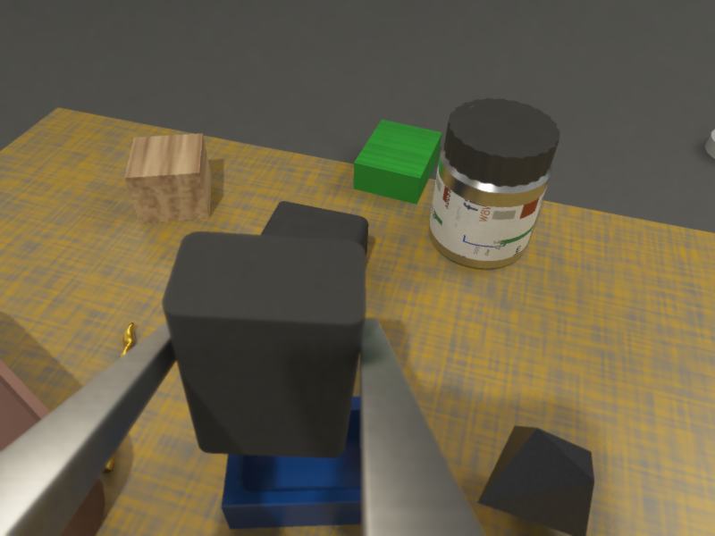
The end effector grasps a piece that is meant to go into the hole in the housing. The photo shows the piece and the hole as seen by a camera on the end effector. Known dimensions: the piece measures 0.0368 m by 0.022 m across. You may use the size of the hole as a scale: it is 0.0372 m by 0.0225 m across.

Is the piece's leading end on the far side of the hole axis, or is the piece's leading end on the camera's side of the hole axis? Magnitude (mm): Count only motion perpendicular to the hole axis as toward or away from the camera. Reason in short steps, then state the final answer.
Lower end at (275, 415), hole at (312, 446)
Gap along the axis ≈ 12.0 mm
Pushed straight in, it lands at (278, 437)
Its miss has a component of 14.3 px away from the camera
Scale that way ≈ 3.38 px/mm
Offset = 14.3 / 3.38 = 4.2 mm
Final answer: 4.2 mm to the far side

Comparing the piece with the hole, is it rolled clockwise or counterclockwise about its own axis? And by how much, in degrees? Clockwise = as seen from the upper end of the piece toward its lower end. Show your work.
Across its lower end, its midline runs from (203, 412) to (345, 418)
Matched to the hole, that would run from (203, 415) to (345, 415)
So it's rolled about 3° clockwise
Final answer: 3° clockwise

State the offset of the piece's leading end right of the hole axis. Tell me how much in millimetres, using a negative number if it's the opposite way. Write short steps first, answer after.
Lower end at (275, 415), hole at (312, 446)
Gap along the axis ≈ 12.0 mm
Pushed straight in, it lands at (278, 437)
Its miss has a component of 32.5 px left
Scale that way ≈ 3.68 px/mm
Offset = 32.5 / 3.68 = 8.8 mm
Final answer: -8.8

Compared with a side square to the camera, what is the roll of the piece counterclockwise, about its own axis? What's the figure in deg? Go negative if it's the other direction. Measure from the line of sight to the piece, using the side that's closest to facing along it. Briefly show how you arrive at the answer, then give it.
Across its lower end, its midline runs from (203, 412) to (345, 418)
Square to the camera, that would run from (202, 421) to (345, 410)
So it's rolled about 8° clockwise
Final answer: -8

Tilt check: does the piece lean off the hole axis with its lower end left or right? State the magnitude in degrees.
4° left
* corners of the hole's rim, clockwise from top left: (247, 411), (377, 407), (383, 484), (239, 489)
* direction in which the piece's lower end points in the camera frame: [-0.09, 0.69, 0.71]
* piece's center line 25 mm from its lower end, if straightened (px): (266, 360)
